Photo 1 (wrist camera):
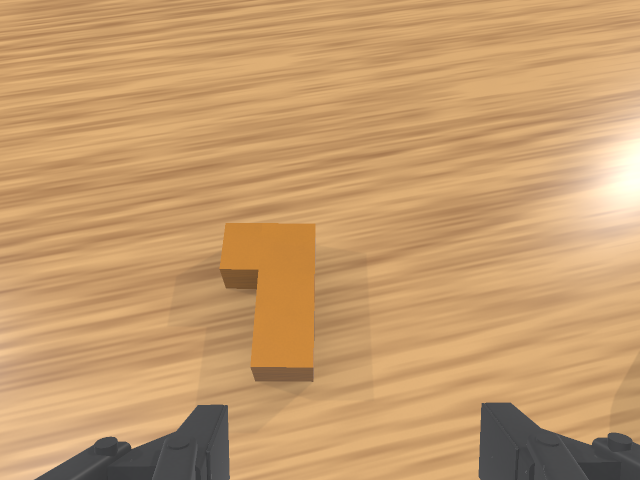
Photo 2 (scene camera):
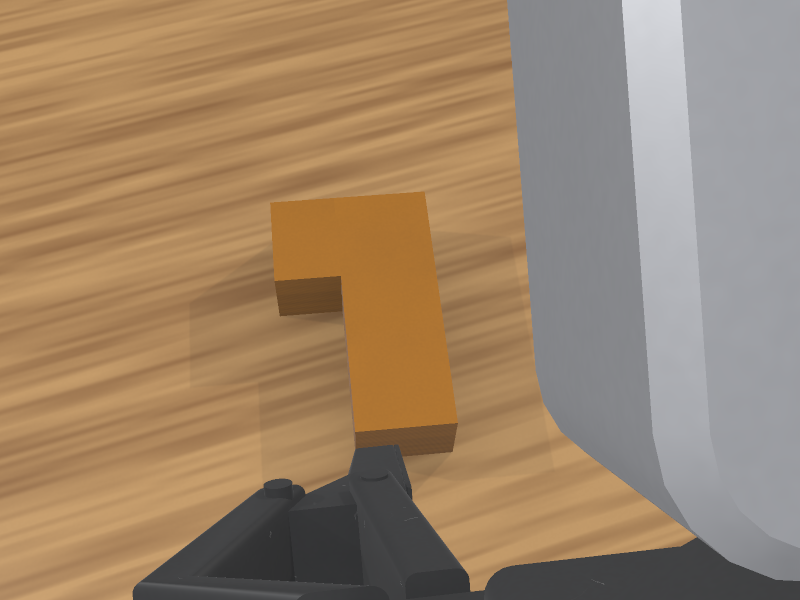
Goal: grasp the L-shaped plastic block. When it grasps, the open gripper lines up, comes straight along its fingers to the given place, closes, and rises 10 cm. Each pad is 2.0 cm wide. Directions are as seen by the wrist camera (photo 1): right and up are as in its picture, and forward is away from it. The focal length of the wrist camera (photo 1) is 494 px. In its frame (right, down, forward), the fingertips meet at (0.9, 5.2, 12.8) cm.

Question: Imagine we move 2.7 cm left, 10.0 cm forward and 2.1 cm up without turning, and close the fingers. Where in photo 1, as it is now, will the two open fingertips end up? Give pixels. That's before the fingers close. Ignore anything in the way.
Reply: (209, 308) and (350, 307)

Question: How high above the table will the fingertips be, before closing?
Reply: 1.6 cm

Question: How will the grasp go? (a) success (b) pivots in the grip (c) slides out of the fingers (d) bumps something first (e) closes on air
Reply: a

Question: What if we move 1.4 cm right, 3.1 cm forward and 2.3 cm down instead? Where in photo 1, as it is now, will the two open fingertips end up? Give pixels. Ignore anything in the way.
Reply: (291, 472) and (493, 470)

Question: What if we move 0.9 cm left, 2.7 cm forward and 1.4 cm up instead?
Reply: (214, 363) and (422, 361)

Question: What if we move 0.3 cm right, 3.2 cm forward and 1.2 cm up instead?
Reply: (257, 364) and (457, 362)

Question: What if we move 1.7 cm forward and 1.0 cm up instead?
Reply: (239, 384) and (460, 382)

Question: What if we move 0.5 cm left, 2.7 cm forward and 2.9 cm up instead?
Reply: (227, 315) and (435, 314)

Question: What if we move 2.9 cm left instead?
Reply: (118, 441) and (369, 439)
